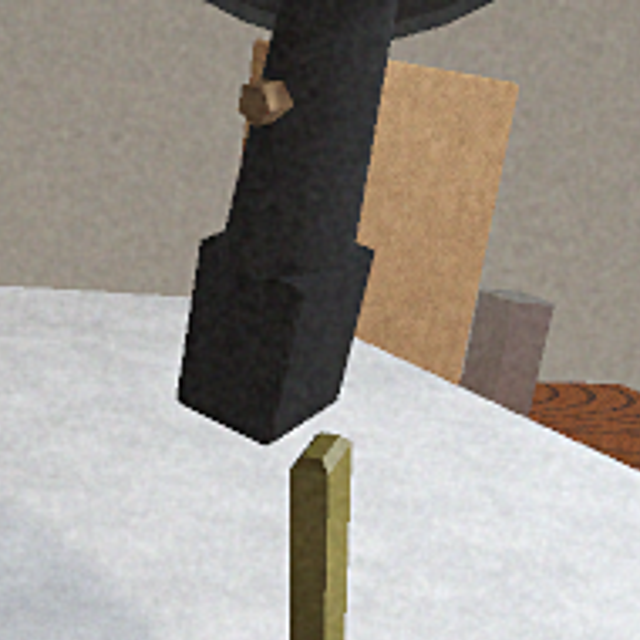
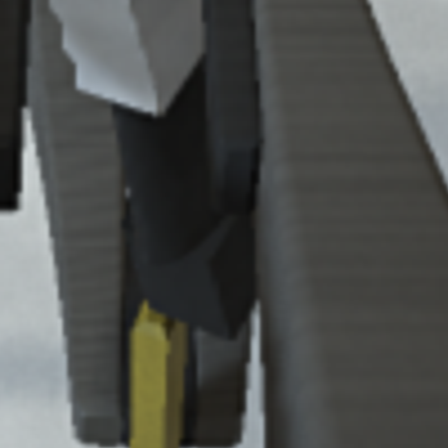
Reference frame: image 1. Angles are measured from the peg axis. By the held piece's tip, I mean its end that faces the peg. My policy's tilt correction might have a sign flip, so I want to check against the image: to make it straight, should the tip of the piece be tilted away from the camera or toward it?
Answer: The tip should be tilted toward the camera.

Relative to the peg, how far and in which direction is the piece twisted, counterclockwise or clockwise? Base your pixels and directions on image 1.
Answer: It's twisted 10° clockwise.

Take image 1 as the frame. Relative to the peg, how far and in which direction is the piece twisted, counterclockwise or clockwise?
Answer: It's twisted 10° clockwise.

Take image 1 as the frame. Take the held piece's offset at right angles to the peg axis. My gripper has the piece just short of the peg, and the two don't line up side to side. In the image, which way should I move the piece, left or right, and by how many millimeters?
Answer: Right, 5 mm

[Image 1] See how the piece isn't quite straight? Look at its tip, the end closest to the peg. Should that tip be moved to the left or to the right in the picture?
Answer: Right
